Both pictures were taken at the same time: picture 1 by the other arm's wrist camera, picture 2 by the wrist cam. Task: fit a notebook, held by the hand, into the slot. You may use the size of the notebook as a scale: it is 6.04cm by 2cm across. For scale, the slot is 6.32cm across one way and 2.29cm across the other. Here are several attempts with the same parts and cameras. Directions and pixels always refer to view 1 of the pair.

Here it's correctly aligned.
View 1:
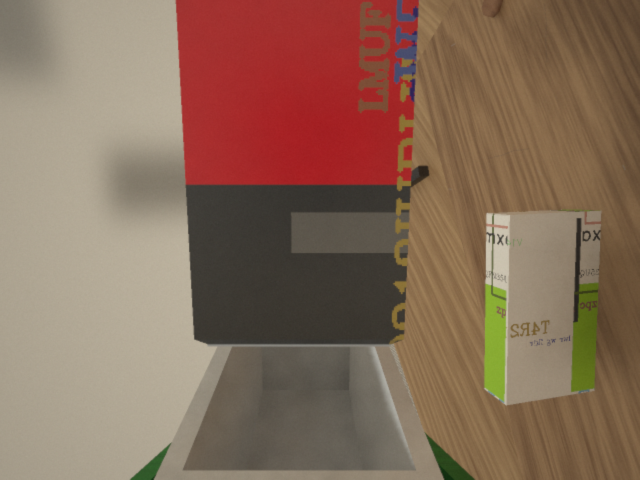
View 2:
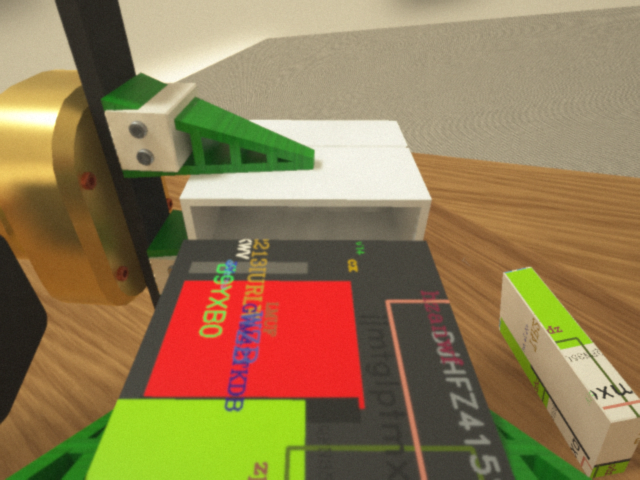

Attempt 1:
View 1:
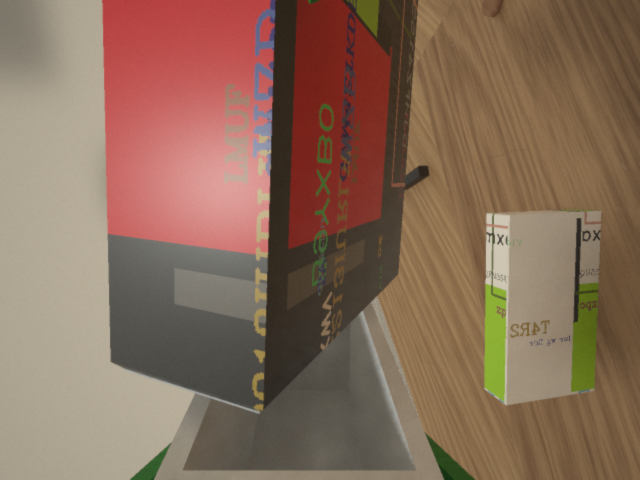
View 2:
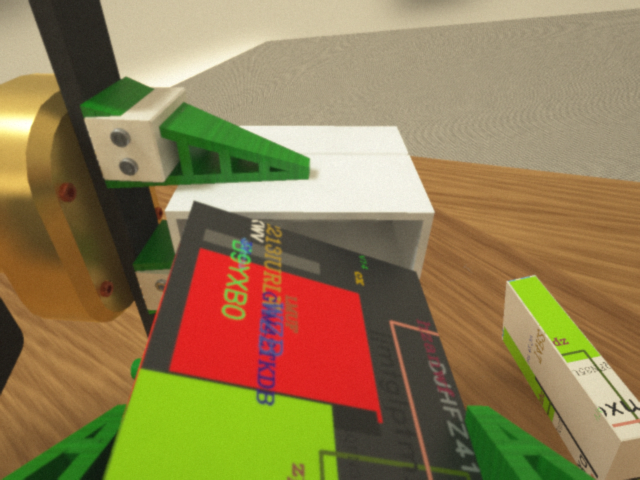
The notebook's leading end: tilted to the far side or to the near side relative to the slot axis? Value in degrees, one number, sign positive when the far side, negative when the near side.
-3
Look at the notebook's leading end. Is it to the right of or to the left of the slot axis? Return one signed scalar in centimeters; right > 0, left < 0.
0.0
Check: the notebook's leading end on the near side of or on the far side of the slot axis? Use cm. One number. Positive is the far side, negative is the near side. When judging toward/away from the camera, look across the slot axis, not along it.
0.0
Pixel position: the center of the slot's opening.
[303, 330]
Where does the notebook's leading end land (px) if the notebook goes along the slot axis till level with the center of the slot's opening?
[302, 331]
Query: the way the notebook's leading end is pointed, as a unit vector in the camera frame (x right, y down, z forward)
[-0.04, 0.99, 0.13]

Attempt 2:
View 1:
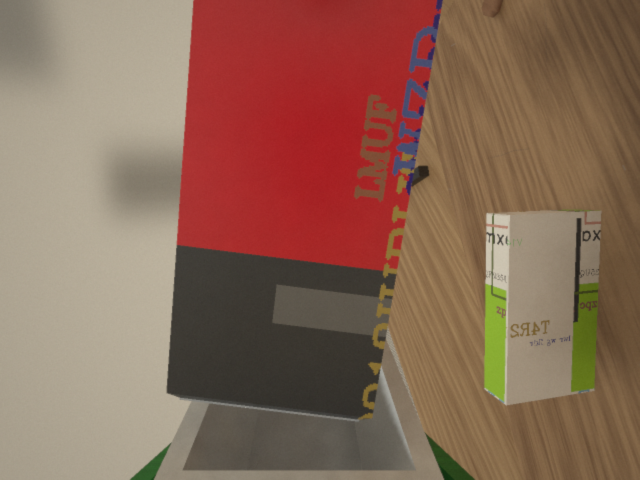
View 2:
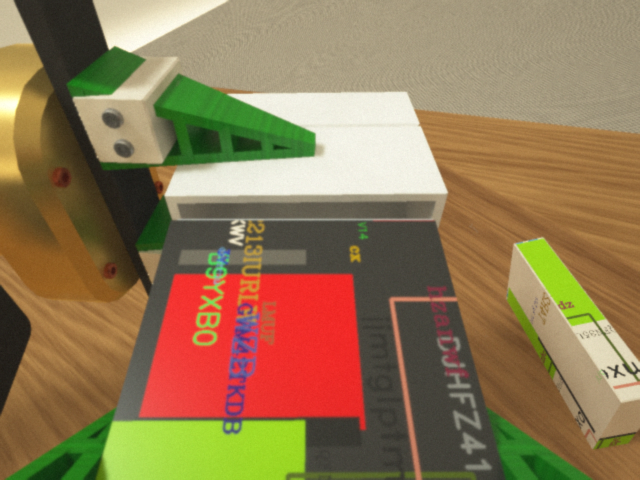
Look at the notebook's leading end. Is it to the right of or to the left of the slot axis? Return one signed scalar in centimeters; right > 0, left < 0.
-0.3
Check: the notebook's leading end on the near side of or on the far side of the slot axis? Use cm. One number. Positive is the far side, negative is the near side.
-0.1
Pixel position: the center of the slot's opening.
[303, 330]
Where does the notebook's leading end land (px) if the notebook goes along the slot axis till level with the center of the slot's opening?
[289, 332]
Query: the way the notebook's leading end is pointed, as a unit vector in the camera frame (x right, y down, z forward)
[-0.12, 0.98, 0.17]
